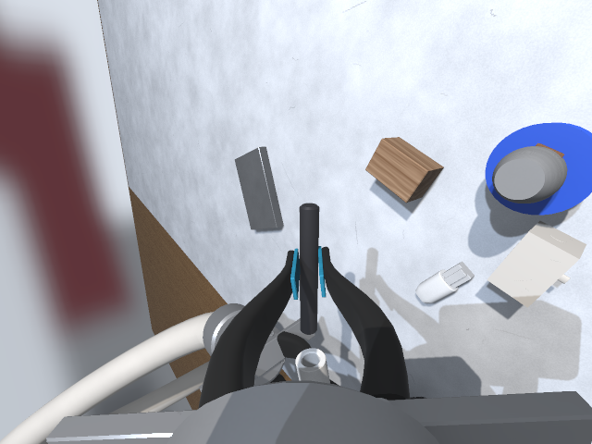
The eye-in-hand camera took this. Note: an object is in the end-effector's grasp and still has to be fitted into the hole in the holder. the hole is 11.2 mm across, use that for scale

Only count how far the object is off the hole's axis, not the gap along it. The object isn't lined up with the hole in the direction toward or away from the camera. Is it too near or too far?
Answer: Too far
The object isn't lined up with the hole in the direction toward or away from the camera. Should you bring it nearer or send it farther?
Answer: Nearer
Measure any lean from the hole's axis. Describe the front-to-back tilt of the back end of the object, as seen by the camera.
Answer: Leaning toward the camera
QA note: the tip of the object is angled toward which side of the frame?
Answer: Left
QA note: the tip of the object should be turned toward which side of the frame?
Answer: Right
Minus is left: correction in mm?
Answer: -2.0 mm
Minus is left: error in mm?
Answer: 2.0 mm
